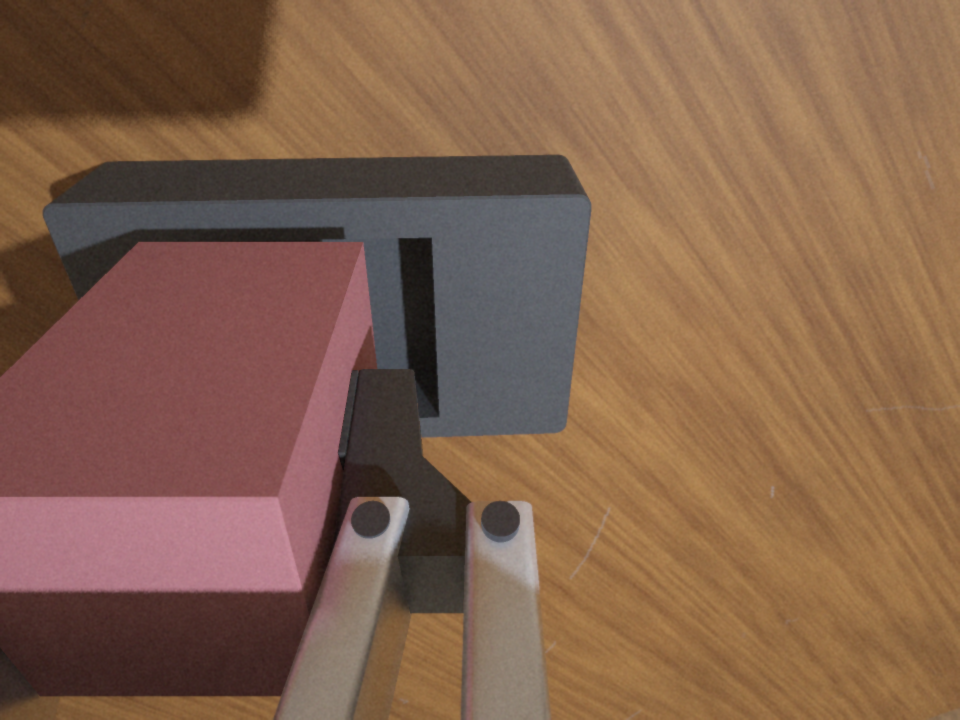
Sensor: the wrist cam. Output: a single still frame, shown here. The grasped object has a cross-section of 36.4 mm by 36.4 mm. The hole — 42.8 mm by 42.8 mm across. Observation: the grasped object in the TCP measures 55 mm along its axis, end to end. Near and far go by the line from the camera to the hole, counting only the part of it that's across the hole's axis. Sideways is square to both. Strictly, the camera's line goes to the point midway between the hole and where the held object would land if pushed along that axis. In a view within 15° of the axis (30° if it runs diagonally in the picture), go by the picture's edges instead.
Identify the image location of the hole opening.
(328,339)
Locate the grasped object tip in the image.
(272,334)
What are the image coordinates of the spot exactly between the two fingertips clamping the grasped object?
(245,408)
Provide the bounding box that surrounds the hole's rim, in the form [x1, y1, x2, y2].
[190, 237, 439, 423]
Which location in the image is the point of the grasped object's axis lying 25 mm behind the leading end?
(227,428)
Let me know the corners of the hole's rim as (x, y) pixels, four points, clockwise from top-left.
(190,242), (431,237), (439,417), (242,423)
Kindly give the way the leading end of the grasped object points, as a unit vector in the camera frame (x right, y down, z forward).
[0.00, -0.58, 0.81]
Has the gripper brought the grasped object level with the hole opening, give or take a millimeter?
no
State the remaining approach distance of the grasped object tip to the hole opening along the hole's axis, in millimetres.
9.2 mm
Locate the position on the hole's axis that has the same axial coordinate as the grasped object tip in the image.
(321,366)
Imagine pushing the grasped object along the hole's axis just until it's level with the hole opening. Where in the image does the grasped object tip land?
(282,308)
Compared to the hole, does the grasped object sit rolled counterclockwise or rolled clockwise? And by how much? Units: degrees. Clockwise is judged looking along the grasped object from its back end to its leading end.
0 degrees
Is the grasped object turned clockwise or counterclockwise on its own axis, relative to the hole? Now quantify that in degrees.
0 degrees
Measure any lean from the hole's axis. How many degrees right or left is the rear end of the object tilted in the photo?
3° left.
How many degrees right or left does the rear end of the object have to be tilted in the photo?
3° right.
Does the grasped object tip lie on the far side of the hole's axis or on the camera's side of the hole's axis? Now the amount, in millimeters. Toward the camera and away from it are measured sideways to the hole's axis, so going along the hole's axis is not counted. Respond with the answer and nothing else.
3.8 mm to the camera's side
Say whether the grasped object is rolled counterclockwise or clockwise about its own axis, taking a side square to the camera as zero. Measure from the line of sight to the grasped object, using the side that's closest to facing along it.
counterclockwise
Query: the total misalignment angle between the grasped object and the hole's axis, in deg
3
